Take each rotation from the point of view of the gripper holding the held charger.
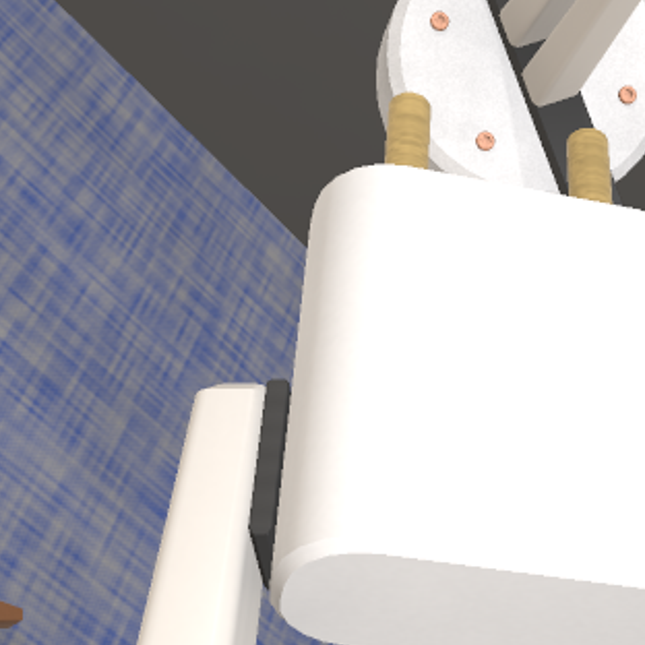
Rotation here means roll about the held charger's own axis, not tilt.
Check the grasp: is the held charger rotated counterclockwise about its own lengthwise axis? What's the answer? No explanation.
no

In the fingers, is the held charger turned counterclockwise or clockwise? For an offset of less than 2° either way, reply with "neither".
clockwise
